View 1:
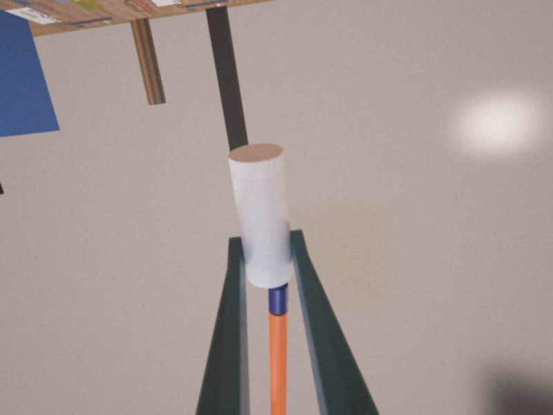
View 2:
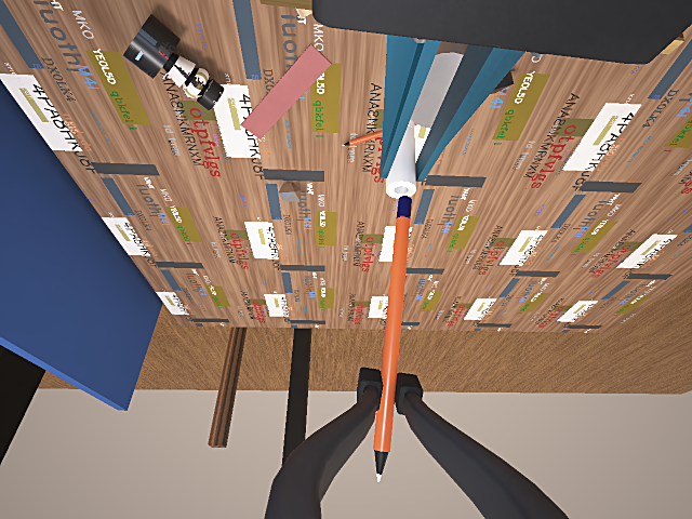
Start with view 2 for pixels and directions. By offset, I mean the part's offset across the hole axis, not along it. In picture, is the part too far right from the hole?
Yes

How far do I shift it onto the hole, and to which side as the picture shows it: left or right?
2.3 mm to the left

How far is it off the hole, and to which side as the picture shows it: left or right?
2.3 mm to the right

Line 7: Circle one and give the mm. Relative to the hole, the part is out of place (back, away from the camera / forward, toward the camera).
Back, away from the camera, 0.9 mm

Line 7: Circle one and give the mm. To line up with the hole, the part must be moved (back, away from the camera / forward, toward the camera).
Forward, toward the camera, 0.9 mm

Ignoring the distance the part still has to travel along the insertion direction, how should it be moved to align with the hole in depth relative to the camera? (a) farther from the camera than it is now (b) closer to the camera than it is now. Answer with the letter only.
b

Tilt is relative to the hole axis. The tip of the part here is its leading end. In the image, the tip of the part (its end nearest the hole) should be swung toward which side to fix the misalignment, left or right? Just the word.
left

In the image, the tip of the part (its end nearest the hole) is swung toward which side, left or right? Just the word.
right
